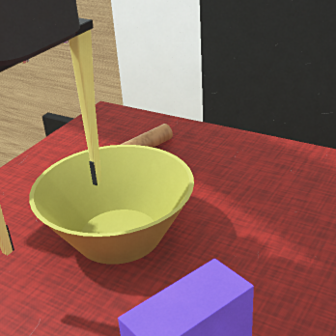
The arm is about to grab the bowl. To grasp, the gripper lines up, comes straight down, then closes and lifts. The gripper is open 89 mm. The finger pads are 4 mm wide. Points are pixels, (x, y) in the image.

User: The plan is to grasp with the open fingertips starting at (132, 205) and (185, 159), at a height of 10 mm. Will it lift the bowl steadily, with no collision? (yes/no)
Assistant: no
